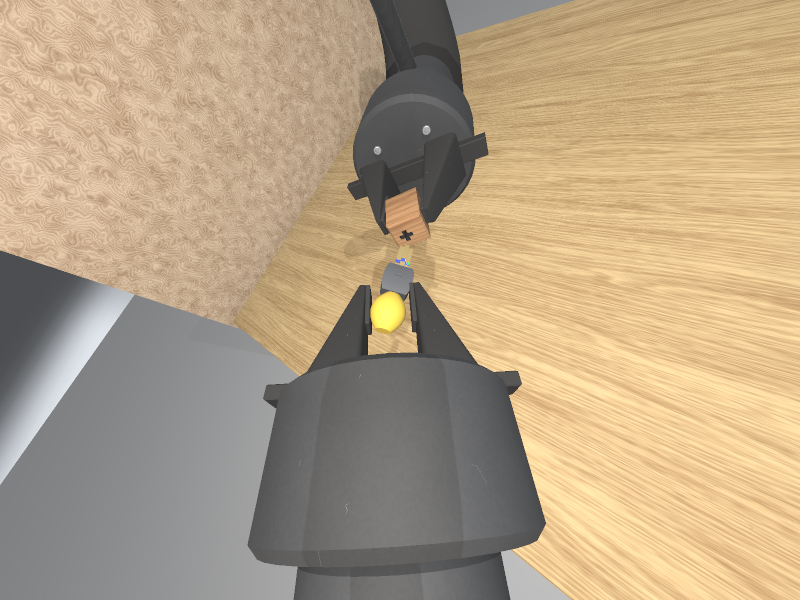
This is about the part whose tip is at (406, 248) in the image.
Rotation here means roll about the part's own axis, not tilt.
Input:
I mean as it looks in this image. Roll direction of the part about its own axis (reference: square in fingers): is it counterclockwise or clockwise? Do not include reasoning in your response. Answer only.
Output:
Clockwise

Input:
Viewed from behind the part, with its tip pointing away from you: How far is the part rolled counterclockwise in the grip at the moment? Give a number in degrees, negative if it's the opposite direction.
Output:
-10
